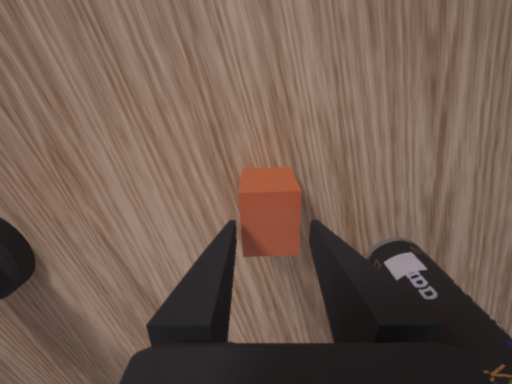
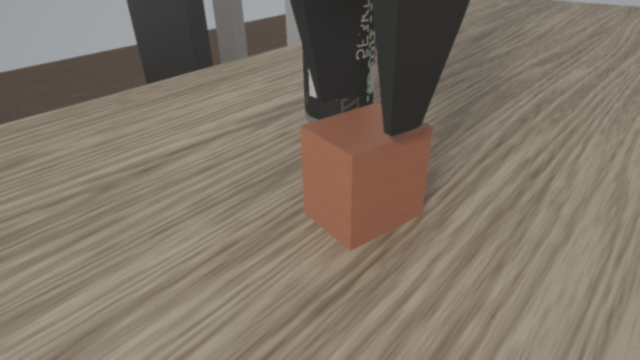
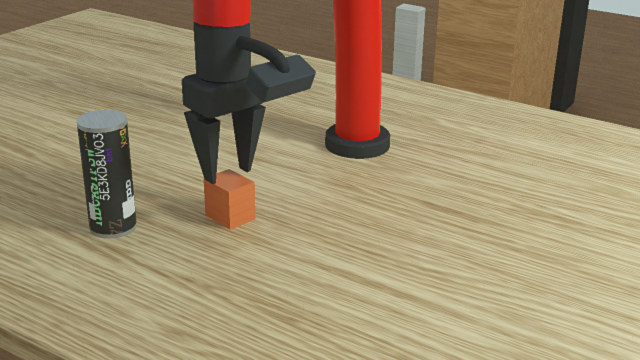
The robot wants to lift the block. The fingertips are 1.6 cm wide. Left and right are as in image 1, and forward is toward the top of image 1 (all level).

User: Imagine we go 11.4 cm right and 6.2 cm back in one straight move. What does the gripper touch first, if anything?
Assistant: The can
